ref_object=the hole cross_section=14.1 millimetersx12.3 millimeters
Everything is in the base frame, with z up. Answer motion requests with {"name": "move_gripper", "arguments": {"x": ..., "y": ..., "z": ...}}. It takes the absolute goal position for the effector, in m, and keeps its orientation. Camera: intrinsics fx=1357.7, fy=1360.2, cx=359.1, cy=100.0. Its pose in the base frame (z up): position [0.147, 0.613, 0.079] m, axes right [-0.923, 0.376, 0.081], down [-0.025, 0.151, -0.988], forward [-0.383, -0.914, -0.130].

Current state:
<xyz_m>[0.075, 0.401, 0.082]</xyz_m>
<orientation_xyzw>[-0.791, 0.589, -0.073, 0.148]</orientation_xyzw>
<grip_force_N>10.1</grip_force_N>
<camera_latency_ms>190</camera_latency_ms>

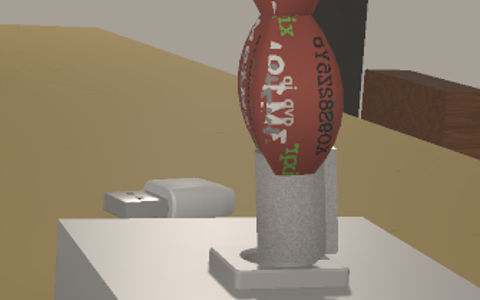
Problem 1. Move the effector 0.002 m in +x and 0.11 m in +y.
{"name": "move_gripper", "arguments": {"x": 0.077, "y": 0.511, "z": 0.082}}
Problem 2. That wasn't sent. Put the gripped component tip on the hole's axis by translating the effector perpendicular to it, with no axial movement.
{"name": "move_gripper", "arguments": {"x": 0.076, "y": 0.397, "z": 0.082}}
